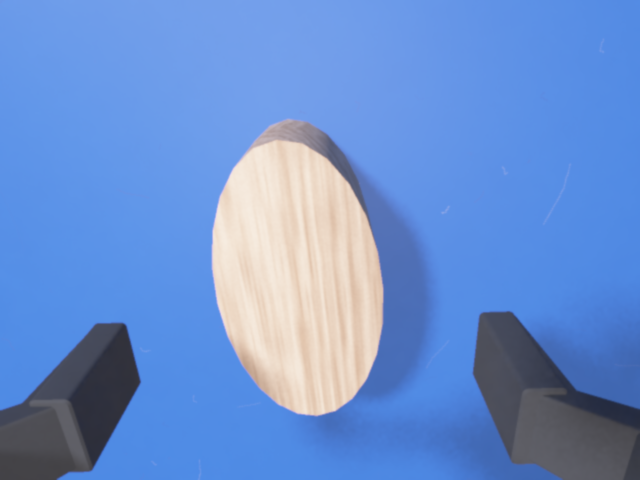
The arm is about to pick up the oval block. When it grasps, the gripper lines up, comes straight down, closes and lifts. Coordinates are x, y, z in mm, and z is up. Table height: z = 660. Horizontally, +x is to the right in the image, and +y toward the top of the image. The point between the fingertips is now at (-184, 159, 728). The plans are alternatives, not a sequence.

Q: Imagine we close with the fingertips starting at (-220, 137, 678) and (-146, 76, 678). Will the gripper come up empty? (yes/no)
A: yes

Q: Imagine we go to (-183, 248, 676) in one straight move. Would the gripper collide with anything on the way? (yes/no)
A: no

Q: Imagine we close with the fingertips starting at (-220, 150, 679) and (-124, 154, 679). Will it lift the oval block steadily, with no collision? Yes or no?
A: Yes

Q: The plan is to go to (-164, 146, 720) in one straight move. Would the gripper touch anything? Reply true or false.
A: false

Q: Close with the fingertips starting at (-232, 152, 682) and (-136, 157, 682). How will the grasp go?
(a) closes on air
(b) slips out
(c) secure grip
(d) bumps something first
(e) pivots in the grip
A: c

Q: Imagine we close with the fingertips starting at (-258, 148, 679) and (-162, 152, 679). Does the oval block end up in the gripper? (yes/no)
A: no

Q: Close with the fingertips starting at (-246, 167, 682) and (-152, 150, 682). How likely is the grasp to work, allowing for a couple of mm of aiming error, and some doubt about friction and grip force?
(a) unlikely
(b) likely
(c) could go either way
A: b

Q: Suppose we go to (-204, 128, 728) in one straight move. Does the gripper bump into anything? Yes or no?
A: No

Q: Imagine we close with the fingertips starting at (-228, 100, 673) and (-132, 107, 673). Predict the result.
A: It slips out as the fingers close.

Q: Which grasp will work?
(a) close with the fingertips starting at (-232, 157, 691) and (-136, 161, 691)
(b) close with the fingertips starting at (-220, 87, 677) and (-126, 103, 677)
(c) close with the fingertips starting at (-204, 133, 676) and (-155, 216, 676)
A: (a)
